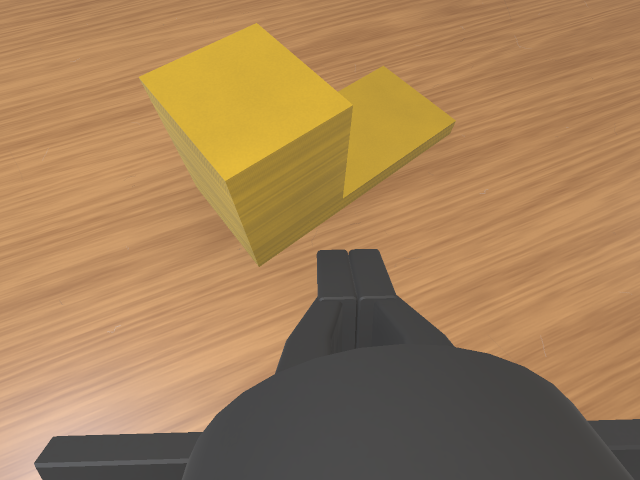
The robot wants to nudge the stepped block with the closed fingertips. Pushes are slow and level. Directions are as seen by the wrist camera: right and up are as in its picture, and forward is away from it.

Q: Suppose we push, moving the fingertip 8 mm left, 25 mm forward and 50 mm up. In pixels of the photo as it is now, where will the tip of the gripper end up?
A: (326, 160)

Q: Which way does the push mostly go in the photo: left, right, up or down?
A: up

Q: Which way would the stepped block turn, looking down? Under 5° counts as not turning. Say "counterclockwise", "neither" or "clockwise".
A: counterclockwise
